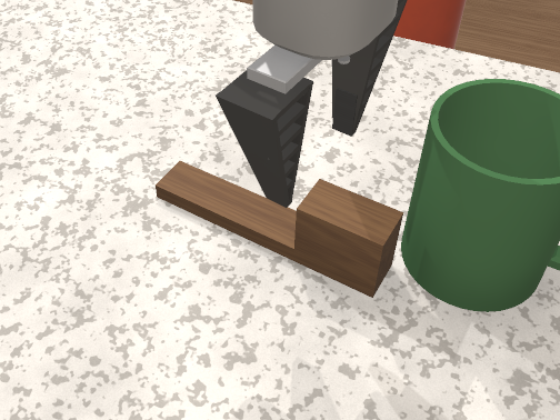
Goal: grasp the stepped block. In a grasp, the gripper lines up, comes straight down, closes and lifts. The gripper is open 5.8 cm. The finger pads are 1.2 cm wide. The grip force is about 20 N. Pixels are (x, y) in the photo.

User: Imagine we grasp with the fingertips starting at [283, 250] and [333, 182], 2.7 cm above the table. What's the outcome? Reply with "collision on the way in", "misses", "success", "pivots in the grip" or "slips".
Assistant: success
